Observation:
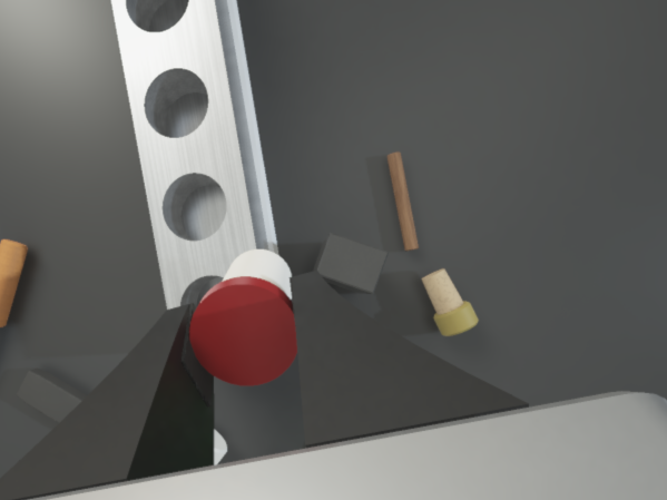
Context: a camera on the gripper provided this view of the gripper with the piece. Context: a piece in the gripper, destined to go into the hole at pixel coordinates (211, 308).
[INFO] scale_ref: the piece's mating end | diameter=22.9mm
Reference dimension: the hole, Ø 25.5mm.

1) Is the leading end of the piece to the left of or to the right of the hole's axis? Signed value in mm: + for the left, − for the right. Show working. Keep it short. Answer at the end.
Tip at (259, 280), hole at (211, 308)
Gap along the axis ≈ 9.6 mm
Pushed straight in, it lands at (263, 280)
Its miss has a component of 51.8 px to the right
Scale that way ≈ 2.59 px/mm
Offset = 51.8 / 2.59 = 20.0 mm
Answer: -20.0

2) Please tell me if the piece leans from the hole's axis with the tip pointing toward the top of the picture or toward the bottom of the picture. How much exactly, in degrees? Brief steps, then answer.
Tip at (259, 280)
50 mm back along its center line: (244, 336)
If it were straight, that would be at (227, 280)
The difference has a component of 56.9 px toward the bottom of the picture
At about 4.07 px/mm, that's 56.9 / 4.07 = 14.0 mm
Its tail end leans asin(14.0 / 50) = 16° that way, so its tip points toward the top of the picture
Answer: 16° up

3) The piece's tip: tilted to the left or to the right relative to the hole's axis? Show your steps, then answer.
Tip at (259, 280)
50 mm back along its center line: (244, 336)
If it were straight, that would be at (227, 280)
The difference has a component of 15.1 px to the right
At about 3.99 px/mm, that's 15.1 / 3.99 = 3.8 mm
Its tail end leans asin(3.8 / 50) = 4° that way, so its tip points to the left
Answer: Left

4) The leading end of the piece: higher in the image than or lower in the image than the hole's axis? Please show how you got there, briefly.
Tip at (259, 280), hole at (211, 308)
Gap along the axis ≈ 9.6 mm
Pushed straight in, it lands at (263, 280)
Its miss has a component of 28.1 px toward the top of the picture
Scale that way ≈ 2.64 px/mm
Offset = 28.1 / 2.64 = 10.6 mm
Answer: Higher

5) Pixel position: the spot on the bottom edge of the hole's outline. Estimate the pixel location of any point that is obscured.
(212, 341)

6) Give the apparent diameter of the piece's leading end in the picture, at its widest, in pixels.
58

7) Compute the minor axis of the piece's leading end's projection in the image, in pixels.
56

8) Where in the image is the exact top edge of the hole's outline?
(211, 275)

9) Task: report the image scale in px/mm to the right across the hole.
2.5

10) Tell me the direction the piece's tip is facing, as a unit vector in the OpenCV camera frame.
[0.10, -0.36, 0.93]

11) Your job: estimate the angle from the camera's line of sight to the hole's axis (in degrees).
16

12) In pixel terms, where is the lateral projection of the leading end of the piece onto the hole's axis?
(204, 310)
